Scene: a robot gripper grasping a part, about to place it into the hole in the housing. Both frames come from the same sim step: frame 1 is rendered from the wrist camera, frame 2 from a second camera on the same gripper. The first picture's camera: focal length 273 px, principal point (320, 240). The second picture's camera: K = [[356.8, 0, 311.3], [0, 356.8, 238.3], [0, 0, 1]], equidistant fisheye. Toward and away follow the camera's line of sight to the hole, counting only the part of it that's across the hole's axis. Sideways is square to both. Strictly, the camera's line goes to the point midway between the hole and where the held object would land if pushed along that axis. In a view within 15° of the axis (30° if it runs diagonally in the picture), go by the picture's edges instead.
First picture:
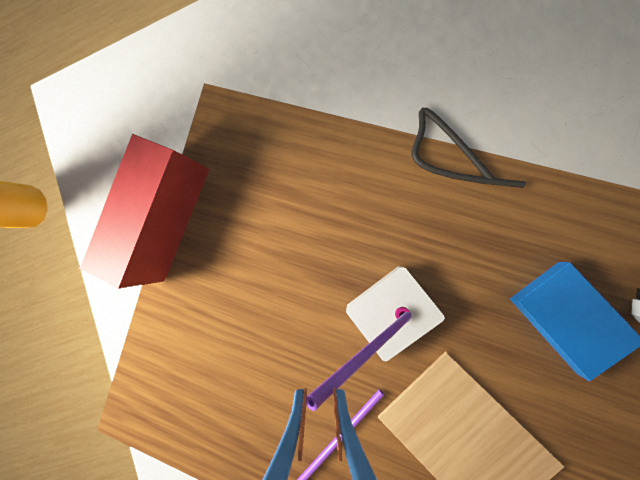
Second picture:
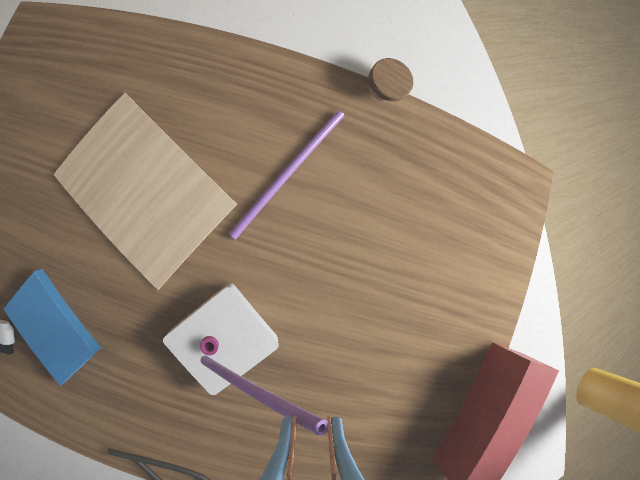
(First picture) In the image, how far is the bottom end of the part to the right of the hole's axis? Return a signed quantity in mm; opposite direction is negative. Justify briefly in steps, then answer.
Tip at (407, 315), hole at (403, 315)
Gap along the axis ≈ 17.5 mm
Pushed straight in, it lands at (404, 311)
Its miss has a component of 1.0 px right
Scale that way ≈ 1.09 px/mm
Offset = 1.0 / 1.09 = 0.9 mm
=> 0.9
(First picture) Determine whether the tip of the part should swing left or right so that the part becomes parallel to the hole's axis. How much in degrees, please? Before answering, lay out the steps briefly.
Tip at (407, 315)
50 mm back along its center line: (385, 336)
If it were straight, that would be at (420, 332)
The difference has a component of 33.8 px left
At about 1.43 px/mm, that's 33.8 / 1.43 = 23.6 mm
Its tail end leans asin(23.6 / 50) = 28° that way, so its tip points right
=> 28° left
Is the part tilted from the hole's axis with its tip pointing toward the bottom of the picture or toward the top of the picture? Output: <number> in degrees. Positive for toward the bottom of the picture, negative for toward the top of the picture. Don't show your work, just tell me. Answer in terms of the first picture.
-6
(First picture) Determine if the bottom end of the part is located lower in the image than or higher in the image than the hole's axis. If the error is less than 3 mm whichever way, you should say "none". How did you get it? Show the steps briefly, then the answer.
Tip at (407, 315), hole at (403, 315)
Gap along the axis ≈ 17.5 mm
Pushed straight in, it lands at (404, 311)
Its miss has a component of 4.4 px toward the top of the picture
Scale that way ≈ 1.06 px/mm
Offset = 4.4 / 1.06 = 4.2 mm
=> higher
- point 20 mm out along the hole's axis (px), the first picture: (407, 321)
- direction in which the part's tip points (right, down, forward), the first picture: [0.59, -0.08, 0.80]
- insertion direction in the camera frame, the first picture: [0.14, 0.03, 0.99]
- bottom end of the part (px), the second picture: (204, 360)
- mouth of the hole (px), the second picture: (208, 347)
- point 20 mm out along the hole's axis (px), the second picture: (205, 356)
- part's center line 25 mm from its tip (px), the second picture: (217, 368)
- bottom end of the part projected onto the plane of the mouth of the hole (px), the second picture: (208, 352)
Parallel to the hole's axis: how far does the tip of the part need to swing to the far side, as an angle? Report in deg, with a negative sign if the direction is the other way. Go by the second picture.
-19
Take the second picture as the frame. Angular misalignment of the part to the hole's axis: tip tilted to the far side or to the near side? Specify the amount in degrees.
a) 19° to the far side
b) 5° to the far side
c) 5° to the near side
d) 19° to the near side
a
